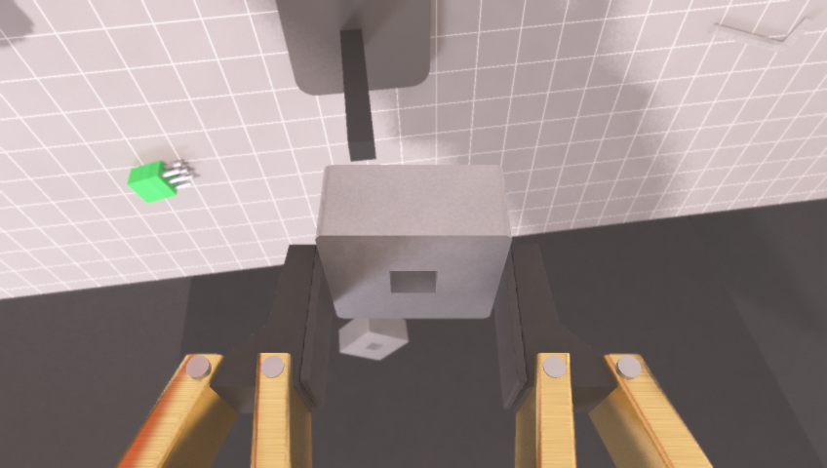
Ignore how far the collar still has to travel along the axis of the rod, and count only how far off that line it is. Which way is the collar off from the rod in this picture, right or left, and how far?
Right, 13 mm

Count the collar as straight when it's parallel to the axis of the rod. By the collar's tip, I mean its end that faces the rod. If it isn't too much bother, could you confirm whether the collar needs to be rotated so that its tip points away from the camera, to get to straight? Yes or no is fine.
Yes

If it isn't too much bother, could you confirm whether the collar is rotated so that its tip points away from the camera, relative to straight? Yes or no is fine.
No

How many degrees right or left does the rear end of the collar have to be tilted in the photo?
7° right.

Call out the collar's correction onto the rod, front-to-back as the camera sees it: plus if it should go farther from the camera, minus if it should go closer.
+17 mm
